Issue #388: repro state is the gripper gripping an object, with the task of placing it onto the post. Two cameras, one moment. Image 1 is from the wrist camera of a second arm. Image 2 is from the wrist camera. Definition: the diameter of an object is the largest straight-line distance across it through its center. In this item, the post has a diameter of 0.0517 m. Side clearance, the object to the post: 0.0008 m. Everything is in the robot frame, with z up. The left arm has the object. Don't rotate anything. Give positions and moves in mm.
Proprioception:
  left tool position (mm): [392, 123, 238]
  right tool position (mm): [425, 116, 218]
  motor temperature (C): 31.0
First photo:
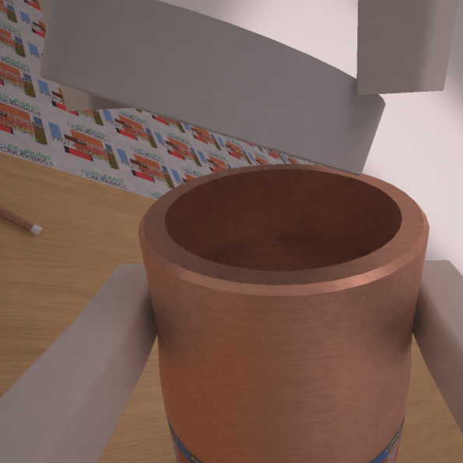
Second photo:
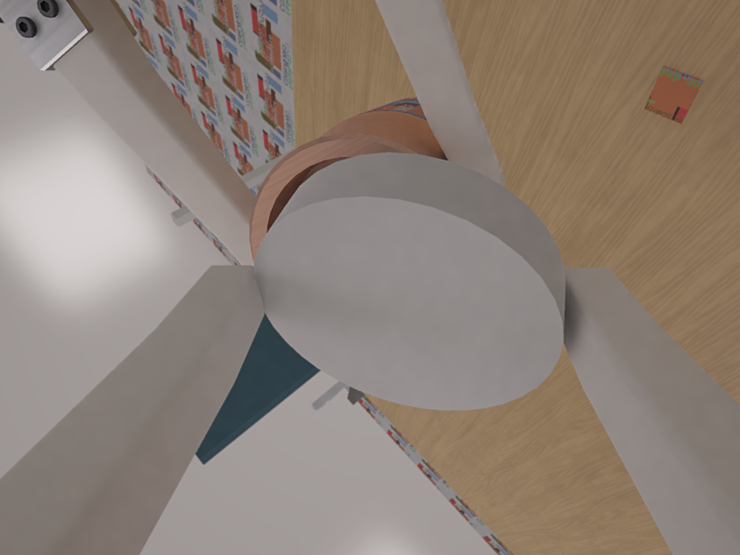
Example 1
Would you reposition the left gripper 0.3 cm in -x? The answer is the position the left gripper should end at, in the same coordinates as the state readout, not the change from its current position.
[389, 123, 238]
